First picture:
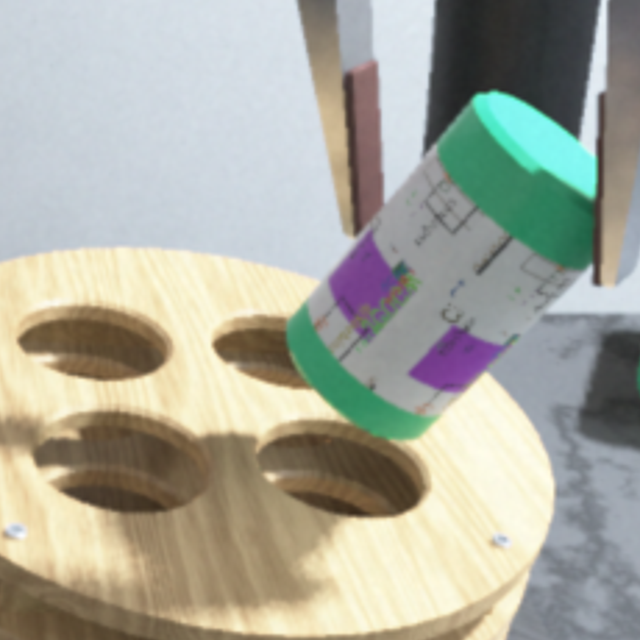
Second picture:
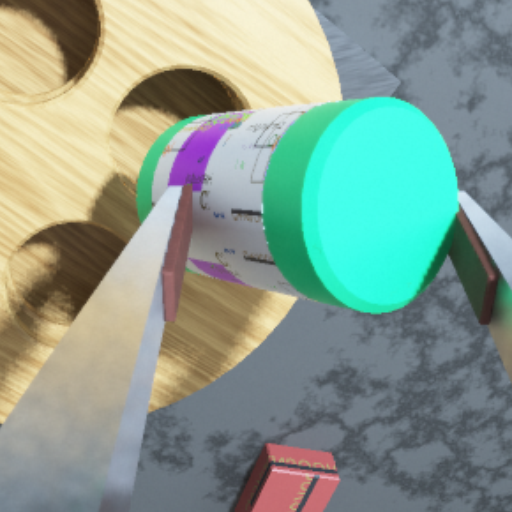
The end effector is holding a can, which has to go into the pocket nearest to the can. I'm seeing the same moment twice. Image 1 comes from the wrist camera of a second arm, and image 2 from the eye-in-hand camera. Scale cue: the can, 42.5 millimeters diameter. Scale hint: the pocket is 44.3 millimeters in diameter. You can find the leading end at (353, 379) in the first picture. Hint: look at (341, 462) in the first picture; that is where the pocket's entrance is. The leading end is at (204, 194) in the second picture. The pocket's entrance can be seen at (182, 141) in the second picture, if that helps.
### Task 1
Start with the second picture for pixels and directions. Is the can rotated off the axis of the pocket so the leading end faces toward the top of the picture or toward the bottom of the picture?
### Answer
down
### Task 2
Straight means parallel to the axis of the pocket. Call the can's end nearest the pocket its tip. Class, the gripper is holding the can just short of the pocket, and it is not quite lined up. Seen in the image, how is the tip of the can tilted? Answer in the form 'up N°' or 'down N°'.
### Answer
down 11°
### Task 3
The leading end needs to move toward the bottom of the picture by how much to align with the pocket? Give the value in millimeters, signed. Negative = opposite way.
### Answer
-9
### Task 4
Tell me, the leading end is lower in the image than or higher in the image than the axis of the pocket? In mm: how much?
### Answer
lower, 9 mm
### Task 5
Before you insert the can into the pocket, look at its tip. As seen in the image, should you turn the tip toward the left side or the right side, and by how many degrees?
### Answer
The right side, 21 degrees
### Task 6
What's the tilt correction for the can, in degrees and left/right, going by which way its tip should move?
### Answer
21° right
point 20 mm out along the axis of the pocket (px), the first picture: (359, 396)
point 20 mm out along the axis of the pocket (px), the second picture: (192, 156)
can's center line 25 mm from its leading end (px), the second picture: (256, 197)
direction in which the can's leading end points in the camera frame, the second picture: [-0.56, -0.05, 0.83]
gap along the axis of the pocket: 29 mm
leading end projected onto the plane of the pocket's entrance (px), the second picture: (187, 169)
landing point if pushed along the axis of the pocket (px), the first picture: (326, 476)
